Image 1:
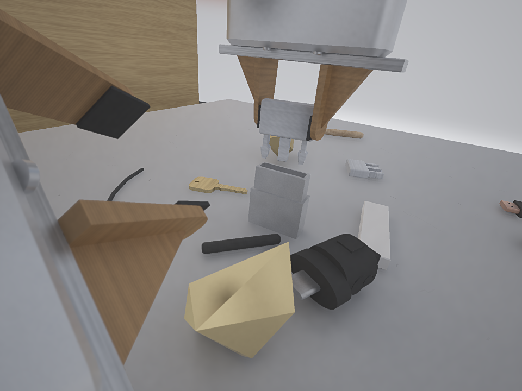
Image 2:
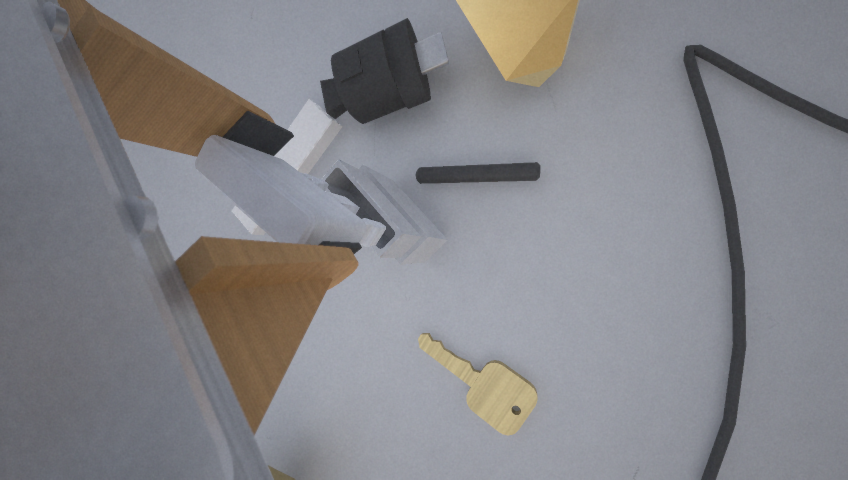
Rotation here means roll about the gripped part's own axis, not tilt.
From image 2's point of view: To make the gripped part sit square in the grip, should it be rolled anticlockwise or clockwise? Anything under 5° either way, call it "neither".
clockwise
